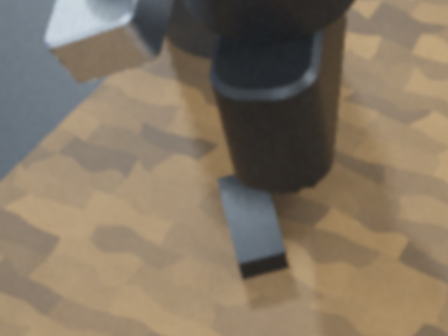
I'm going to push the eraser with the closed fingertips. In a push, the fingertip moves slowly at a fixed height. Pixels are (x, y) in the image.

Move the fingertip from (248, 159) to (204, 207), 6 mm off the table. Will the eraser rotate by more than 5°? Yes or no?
Yes
